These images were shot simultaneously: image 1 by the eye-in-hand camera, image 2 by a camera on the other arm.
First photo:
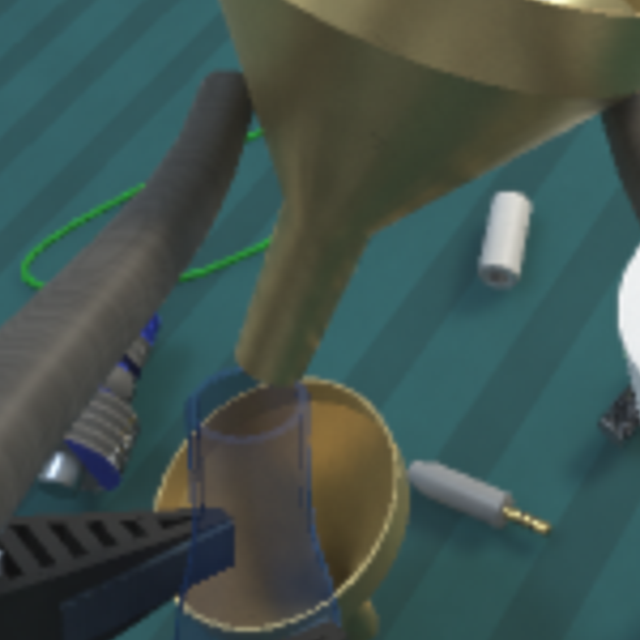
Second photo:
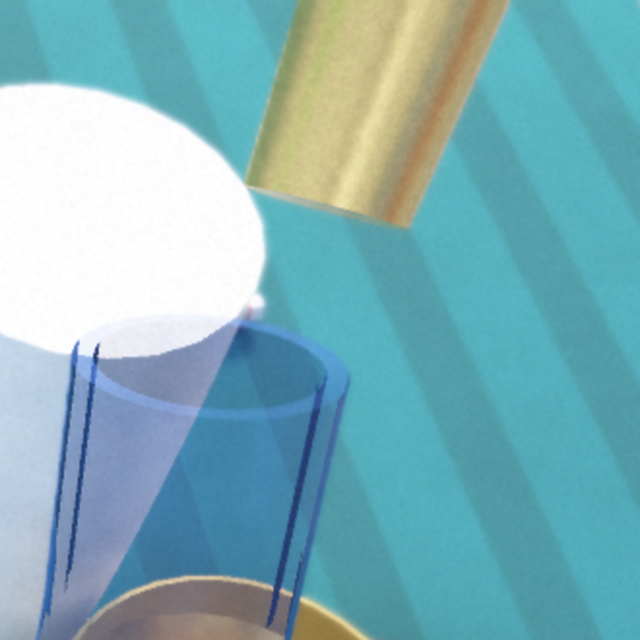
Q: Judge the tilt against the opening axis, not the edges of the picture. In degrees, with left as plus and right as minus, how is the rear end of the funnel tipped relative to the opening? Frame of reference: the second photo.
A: -10°
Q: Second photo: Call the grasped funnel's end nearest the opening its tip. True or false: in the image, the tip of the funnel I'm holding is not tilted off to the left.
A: False
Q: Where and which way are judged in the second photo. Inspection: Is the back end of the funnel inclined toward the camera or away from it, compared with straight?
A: The back end is inclined 18° away from the camera.
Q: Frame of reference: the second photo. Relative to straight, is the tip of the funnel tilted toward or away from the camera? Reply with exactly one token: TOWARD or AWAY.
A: TOWARD
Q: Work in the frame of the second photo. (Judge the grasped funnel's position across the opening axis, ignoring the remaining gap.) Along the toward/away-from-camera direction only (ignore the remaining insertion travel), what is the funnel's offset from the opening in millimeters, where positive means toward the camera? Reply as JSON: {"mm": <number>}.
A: {"mm": -2}
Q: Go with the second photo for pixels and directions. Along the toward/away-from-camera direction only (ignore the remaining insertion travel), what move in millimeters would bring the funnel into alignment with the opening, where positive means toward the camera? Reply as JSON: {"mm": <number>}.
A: {"mm": 2}
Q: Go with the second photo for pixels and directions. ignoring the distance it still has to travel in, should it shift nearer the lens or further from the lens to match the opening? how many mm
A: nearer the lens, 2 mm
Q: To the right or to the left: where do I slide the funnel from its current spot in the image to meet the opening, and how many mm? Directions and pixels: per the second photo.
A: To the left, 5 mm
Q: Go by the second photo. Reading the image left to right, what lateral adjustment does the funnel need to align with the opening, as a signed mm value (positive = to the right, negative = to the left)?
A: -5 mm
